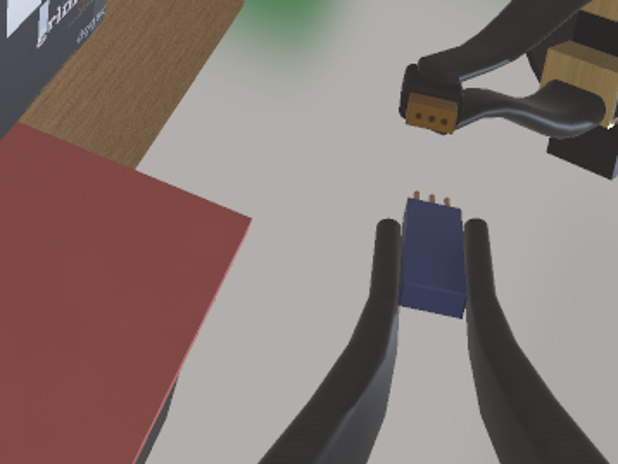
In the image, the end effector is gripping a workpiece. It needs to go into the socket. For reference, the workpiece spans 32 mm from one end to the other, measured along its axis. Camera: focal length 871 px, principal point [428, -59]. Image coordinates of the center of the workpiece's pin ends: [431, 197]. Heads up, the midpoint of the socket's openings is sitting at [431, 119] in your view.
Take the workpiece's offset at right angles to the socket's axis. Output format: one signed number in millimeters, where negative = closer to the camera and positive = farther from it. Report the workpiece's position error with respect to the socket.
3.7
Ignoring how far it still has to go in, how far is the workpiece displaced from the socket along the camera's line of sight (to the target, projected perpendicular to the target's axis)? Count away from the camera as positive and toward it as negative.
+3.7 mm
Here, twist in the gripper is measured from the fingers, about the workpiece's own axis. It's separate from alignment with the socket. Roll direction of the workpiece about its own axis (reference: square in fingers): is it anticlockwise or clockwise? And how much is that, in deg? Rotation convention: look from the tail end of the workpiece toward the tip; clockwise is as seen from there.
13° clockwise
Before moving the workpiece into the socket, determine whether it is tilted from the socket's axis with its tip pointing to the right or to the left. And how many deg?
0°
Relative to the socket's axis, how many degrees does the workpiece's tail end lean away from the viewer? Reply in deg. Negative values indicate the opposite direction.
0
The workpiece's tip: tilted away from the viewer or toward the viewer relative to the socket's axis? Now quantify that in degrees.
0°
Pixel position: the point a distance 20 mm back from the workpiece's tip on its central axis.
[432, 256]
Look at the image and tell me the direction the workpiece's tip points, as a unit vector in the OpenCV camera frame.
[0.00, -0.13, 0.99]
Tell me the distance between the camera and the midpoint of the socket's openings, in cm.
17.4 cm
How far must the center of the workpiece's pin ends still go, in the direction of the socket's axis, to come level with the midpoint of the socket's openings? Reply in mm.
27.6 mm
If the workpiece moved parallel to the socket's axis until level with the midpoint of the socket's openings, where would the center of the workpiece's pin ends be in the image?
[431, 137]
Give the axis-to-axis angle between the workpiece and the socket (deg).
0
